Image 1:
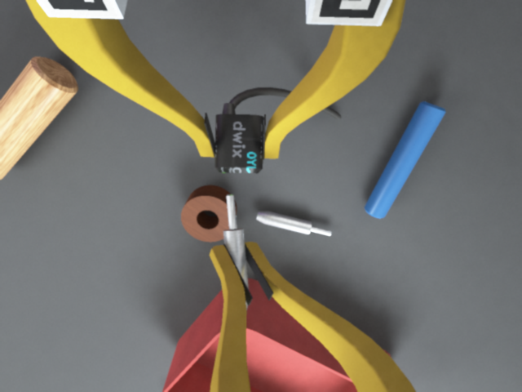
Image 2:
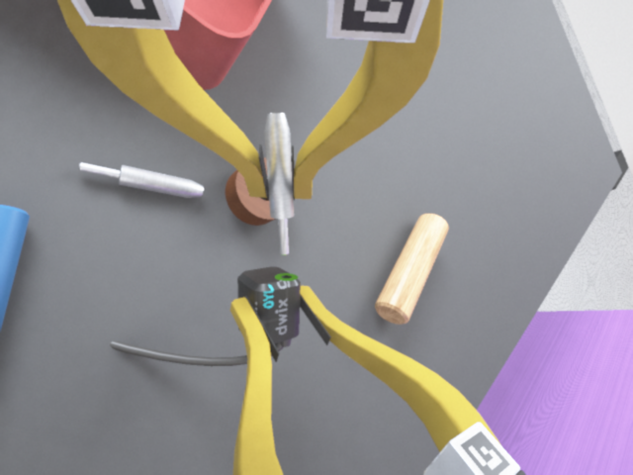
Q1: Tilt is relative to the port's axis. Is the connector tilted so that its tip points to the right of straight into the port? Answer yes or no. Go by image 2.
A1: yes
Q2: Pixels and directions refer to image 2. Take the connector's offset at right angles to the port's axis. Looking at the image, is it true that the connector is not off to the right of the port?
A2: Yes
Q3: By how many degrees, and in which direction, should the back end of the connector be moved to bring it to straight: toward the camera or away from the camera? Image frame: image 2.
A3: 6.1°, away from the camera
